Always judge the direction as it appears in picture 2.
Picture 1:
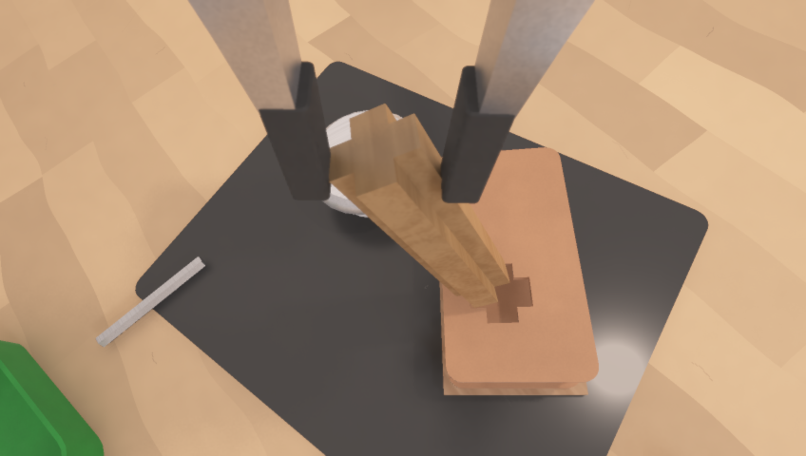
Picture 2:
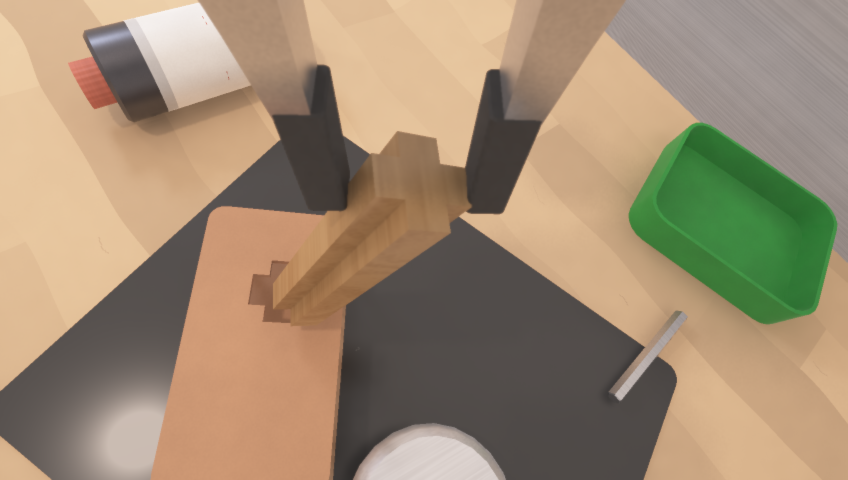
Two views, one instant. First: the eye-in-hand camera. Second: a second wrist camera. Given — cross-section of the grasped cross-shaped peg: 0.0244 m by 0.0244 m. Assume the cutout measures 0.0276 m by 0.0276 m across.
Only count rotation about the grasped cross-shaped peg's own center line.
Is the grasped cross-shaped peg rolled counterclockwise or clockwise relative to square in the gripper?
Counterclockwise

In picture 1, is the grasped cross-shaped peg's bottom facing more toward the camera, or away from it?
Away
